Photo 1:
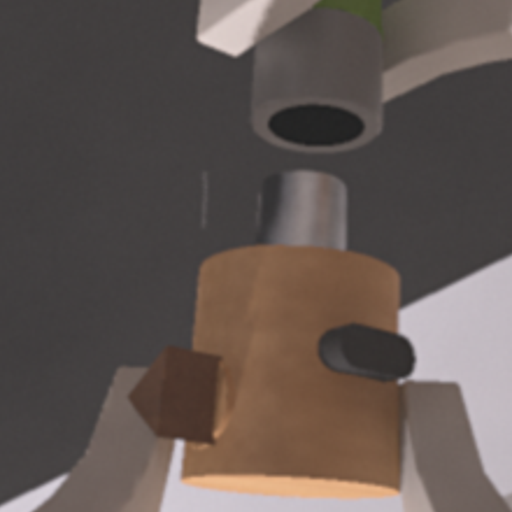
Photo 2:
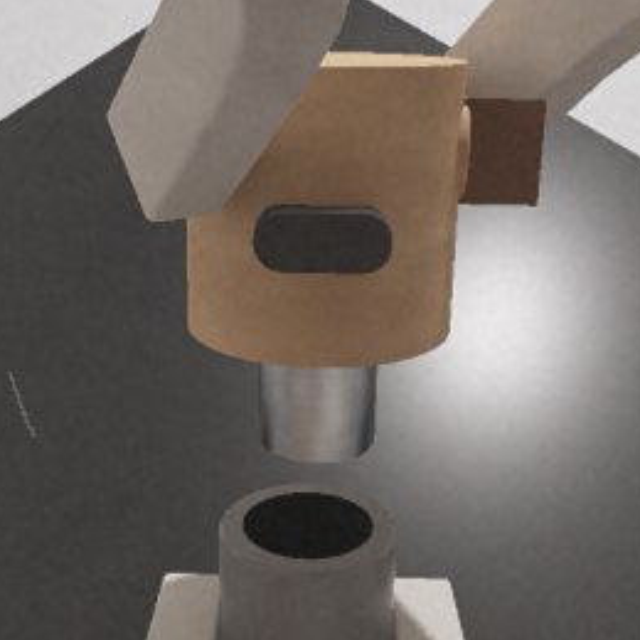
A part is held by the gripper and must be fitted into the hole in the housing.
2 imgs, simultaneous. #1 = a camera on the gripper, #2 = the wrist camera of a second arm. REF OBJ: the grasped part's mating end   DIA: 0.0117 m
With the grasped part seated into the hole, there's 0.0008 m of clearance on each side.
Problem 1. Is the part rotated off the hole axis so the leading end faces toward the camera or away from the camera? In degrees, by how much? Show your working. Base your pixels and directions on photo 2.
If it were straight, the part would be seen about 65° from end-on
It's seen about 65° from end-on
Its back end leans 65 - 65 = 0°
Final answer: 0°
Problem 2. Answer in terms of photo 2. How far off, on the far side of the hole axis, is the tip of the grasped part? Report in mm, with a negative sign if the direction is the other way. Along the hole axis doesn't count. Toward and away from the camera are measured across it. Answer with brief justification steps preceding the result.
Photo 2: leading end at (316, 439), hole at (307, 523)
Photo 1: leading end at (303, 187), hole at (316, 126)
Let g be the gap along the axis, d the offset away from photo 2's camera, and s the offset to the right in photo 2
s ≈ 0.7 mm
In photo 2 it looks 8.3 mm out along the axis: 0.87 g + 0.5 d = 8.3
In photo 1 it looks -1.4 mm across the axis (right is positive): -0.61 d - 0.79 s = -1.4
Solving: g = 8.7 mm, d = 1.4 mm
Final answer: 1.4
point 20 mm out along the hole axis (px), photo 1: (311, 267)
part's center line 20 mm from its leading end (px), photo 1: (296, 337)
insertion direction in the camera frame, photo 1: [0.04, -0.89, 0.45]
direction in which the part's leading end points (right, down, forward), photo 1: [0.05, -0.89, 0.45]
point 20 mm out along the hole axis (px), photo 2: (311, 337)
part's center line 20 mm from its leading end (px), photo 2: (320, 245)
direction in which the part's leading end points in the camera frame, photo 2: [-0.02, 0.96, 0.28]
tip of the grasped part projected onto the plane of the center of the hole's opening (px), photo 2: (314, 516)
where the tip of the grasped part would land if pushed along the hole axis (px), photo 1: (305, 128)
